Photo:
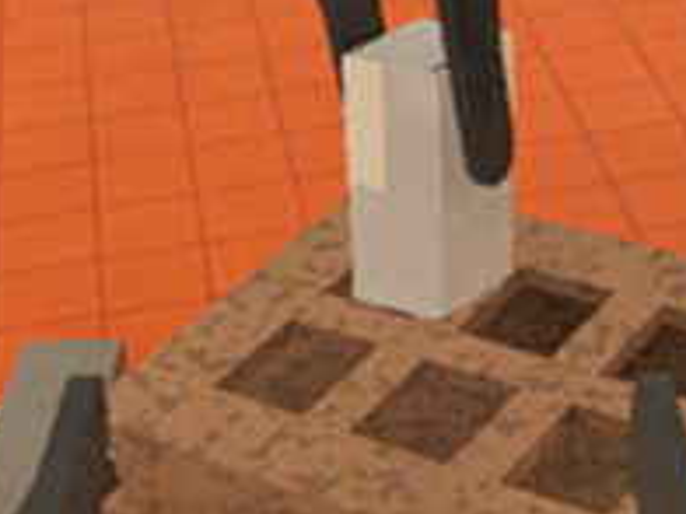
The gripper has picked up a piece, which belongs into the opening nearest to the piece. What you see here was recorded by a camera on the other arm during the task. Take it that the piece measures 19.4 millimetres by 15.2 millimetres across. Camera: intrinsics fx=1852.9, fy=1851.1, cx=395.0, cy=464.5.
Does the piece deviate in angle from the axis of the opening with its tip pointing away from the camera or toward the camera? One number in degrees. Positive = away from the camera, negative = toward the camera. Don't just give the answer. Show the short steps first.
Tip at [434, 285]
30 mm back along its center line: [429, 87]
If it were straight, that would be at [419, 99]
The difference has a component of 12.9 px away from the camera
At about 3.28 px/mm, that's 12.9 / 3.28 = 3.9 mm
Its upper end leans asin(3.9 / 30) = 7° that way, so its tip points toward the camera
Final answer: -7
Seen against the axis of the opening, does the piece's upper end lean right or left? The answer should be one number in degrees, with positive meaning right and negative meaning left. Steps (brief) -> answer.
Tip at [434, 285]
30 mm back along its center line: [429, 87]
If it were straight, that would be at [419, 99]
The difference has a component of 10.9 px right
At about 7.27 px/mm, that's 10.9 / 7.27 = 1.5 mm
Its upper end leans asin(1.5 / 30) = 3° that way, so its tip points left
Final answer: +3
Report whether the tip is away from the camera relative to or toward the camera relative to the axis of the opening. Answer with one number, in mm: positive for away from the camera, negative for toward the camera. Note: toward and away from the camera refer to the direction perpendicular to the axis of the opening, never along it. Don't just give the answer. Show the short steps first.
Tip at [434, 285], opening at [435, 409]
Gap along the axis ≈ 20.3 mm
Pushed straight in, it lands at [443, 397]
Its miss has a component of 11.4 px away from the camera
Scale that way ≈ 3.83 px/mm
Offset = 11.4 / 3.83 = 3.0 mm
Final answer: +3.0
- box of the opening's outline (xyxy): [347, 358, 522, 465]
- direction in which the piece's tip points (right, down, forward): [0.03, 0.86, 0.50]
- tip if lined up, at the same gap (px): [426, 296]
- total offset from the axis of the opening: 3.3 mm
